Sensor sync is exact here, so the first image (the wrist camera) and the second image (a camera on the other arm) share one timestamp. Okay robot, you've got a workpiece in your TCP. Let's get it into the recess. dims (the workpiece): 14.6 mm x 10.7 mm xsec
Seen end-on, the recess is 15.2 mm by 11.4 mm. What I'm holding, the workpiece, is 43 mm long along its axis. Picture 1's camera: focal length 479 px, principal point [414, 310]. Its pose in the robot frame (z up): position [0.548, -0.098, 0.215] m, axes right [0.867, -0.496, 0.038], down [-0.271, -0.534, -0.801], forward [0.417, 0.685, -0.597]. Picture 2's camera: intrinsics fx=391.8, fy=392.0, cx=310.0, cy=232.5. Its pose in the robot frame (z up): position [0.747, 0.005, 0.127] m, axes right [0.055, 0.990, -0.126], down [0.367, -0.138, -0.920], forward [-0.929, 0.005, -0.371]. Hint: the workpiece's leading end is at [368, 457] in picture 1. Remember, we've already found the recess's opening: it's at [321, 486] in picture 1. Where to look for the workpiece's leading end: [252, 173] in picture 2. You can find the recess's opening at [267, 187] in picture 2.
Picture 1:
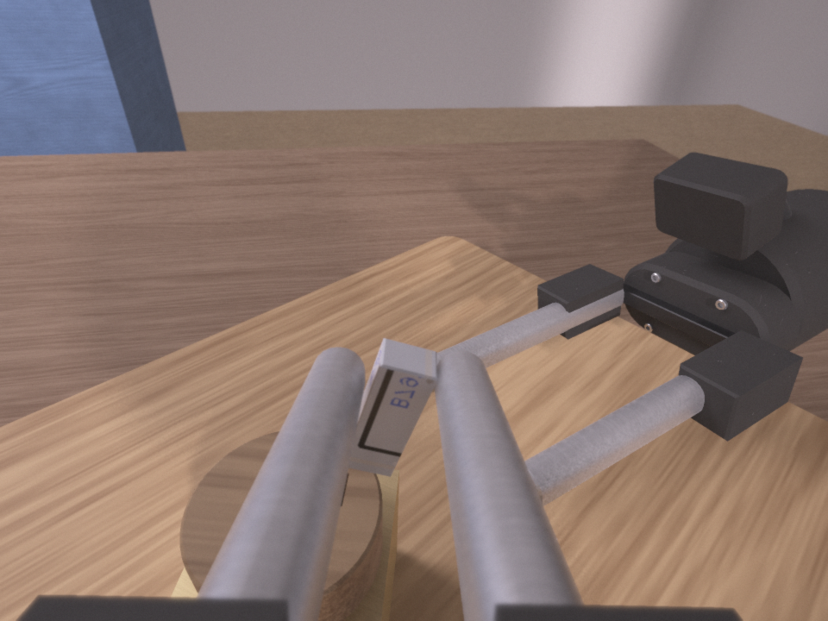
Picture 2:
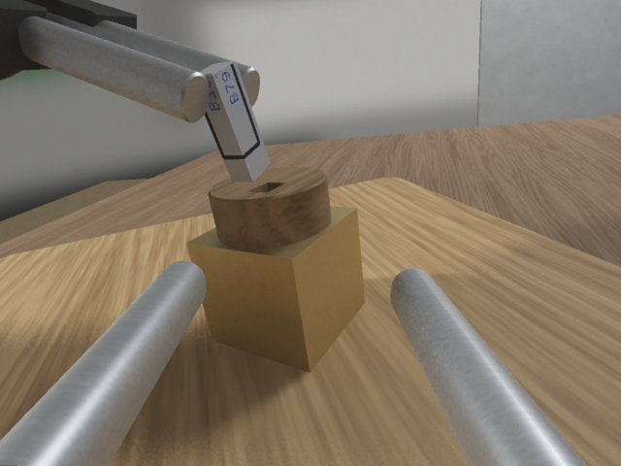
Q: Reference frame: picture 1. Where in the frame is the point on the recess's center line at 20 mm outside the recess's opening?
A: [315, 446]
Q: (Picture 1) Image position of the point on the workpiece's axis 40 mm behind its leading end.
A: [406, 365]
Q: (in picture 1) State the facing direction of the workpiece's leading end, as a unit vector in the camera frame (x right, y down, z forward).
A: [-0.30, 0.76, 0.57]
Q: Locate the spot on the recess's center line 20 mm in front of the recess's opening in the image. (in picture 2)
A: [259, 143]
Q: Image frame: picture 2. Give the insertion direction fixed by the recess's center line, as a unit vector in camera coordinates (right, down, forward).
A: [0.13, 0.92, 0.37]
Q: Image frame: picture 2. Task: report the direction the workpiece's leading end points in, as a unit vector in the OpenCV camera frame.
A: [0.24, 0.79, 0.57]
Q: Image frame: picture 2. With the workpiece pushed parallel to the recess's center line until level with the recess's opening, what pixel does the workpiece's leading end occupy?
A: [256, 197]
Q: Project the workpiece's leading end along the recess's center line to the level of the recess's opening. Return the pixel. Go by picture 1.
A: [368, 477]
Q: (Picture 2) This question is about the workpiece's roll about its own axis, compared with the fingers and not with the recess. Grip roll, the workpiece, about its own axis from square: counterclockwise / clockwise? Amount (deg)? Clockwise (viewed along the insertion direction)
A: Clockwise, 2 degrees
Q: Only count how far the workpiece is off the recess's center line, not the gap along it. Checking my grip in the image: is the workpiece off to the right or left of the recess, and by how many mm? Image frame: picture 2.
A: Left, 5.5 mm
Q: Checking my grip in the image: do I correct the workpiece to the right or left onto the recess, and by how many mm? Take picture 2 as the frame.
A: Right, 5.5 mm
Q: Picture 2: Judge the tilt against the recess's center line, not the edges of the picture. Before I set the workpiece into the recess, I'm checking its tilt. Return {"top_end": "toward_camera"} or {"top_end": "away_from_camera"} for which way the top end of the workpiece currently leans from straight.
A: {"top_end": "toward_camera"}
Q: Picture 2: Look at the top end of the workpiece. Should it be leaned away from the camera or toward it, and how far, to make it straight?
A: Away from the camera, 12 degrees
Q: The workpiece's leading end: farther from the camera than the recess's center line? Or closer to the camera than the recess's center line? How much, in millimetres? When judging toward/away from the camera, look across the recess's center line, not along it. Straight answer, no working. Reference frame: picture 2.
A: Closer, 13.8 mm
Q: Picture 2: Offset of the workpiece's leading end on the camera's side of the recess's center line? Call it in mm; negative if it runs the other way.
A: 13.8
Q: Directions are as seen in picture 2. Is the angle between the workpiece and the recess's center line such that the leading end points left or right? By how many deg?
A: Right, 9 degrees
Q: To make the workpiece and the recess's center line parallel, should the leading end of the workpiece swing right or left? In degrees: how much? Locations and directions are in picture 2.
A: Left, 9 degrees
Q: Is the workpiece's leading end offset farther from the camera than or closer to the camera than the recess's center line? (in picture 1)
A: Farther
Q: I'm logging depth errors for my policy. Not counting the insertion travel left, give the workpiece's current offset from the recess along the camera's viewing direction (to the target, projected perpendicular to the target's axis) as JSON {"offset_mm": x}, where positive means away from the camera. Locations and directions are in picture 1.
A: {"offset_mm": 0.9}
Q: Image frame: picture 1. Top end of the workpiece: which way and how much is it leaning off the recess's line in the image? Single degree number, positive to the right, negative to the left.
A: 15°
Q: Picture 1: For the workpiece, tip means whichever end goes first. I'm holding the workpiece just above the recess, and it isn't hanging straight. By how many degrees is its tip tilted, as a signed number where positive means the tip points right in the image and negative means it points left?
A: -15°
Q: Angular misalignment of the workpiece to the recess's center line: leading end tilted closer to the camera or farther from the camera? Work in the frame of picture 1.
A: Farther
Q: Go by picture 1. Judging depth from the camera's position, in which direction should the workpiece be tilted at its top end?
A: Away from the camera's position
